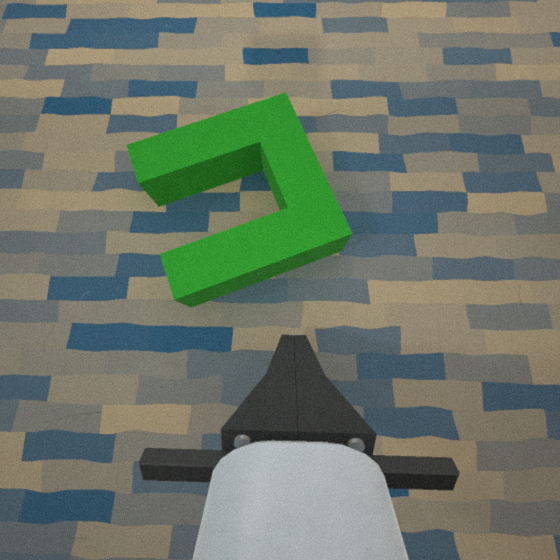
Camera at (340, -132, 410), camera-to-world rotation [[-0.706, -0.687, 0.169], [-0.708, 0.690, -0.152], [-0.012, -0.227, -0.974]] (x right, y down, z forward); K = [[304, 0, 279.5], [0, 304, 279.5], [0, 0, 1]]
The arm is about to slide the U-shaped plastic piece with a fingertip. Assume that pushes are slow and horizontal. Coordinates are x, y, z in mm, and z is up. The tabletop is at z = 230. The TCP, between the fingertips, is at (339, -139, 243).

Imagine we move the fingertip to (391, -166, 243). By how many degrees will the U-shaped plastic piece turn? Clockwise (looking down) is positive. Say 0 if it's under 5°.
0

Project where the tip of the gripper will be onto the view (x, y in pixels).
(262, 243)

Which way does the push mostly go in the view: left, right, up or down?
up

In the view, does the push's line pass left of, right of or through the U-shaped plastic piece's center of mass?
Through it
